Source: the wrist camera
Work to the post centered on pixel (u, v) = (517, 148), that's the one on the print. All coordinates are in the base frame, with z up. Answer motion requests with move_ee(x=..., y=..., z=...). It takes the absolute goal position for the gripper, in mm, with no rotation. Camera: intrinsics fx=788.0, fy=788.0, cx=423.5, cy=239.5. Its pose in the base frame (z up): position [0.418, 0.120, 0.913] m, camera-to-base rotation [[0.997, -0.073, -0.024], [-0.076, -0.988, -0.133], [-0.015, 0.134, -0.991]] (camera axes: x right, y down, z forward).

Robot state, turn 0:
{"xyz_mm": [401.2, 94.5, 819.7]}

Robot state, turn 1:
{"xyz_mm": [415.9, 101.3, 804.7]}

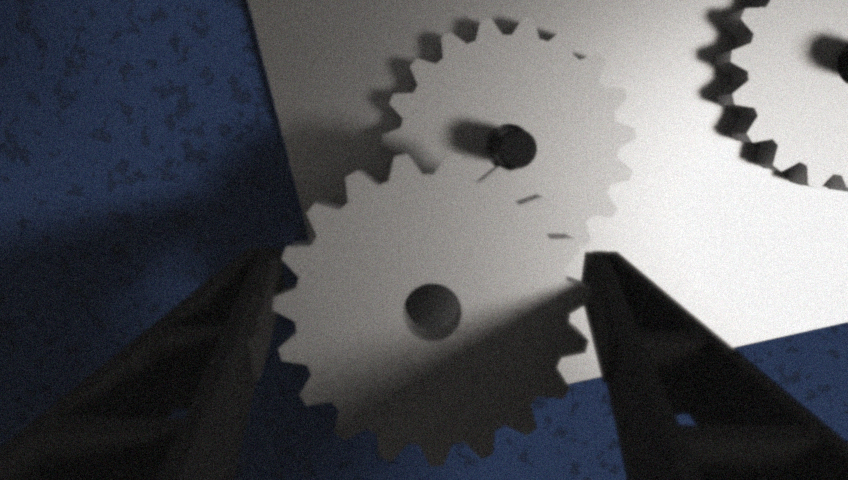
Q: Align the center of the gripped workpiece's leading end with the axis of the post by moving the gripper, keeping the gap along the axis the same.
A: move_ee(x=430.0, y=121.6, z=804.7)

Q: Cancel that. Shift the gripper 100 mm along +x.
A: move_ee(x=515.9, y=101.3, z=804.7)
